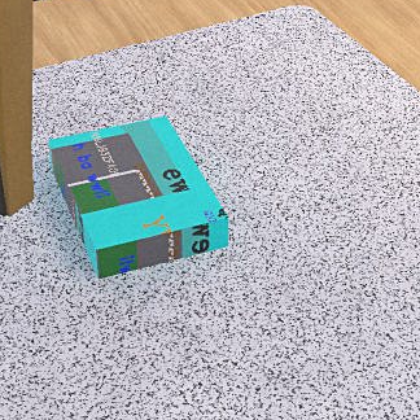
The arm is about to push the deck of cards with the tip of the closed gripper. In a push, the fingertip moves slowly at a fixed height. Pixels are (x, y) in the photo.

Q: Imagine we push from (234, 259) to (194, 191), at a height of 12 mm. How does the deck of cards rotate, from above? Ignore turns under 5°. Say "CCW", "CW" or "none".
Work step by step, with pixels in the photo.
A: In the photo, it goes mostly up.
The center of mass is at (134, 191). Projected to the push's height, it's at (134, 185).
The push's line passes right of the center of mass.
Pushing up, right of the center of mass, turns it counterclockwise.
Answer: CCW
